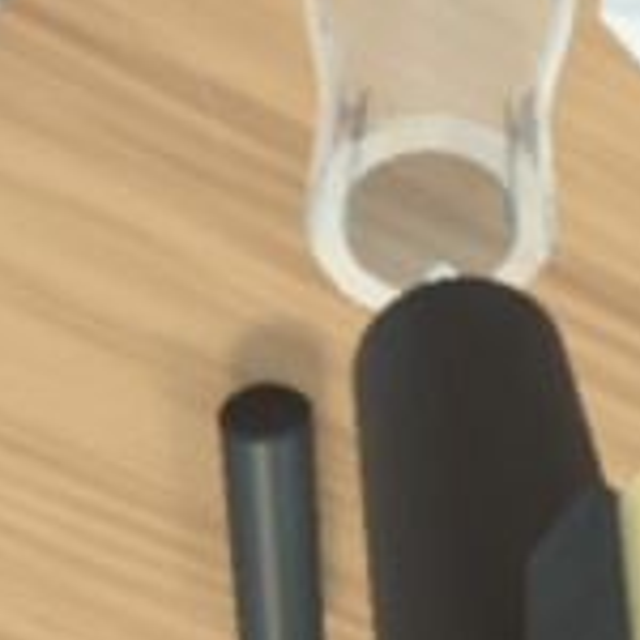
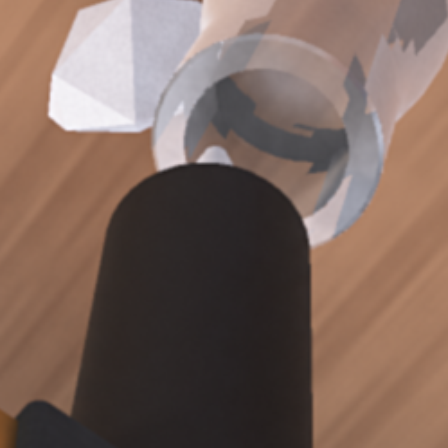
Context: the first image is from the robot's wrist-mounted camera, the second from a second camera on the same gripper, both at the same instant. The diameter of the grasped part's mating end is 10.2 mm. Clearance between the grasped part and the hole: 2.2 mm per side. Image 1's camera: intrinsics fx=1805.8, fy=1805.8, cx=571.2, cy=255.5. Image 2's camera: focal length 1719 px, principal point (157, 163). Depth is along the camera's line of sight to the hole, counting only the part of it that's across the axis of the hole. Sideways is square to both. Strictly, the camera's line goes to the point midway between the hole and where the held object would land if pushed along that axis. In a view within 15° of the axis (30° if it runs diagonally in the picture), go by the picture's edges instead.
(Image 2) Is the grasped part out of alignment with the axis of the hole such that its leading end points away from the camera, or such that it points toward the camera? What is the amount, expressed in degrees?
toward, 2.8°
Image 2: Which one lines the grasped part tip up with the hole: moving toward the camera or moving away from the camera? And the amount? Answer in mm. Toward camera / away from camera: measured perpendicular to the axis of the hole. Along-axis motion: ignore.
toward, 2.2 mm
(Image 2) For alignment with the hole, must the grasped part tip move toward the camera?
yes
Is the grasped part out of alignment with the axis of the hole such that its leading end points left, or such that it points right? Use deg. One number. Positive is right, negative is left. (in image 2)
-10.3
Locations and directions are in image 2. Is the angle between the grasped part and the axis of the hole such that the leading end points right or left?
left
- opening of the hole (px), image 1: (430, 225)
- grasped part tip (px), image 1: (441, 275)
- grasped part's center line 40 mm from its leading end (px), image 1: (496, 557)
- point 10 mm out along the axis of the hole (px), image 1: (427, 297)
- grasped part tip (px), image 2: (215, 156)
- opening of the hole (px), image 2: (265, 148)
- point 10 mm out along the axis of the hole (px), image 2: (246, 191)
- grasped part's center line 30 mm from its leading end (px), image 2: (198, 352)
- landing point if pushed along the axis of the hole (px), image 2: (218, 151)
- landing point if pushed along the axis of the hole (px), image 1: (441, 266)
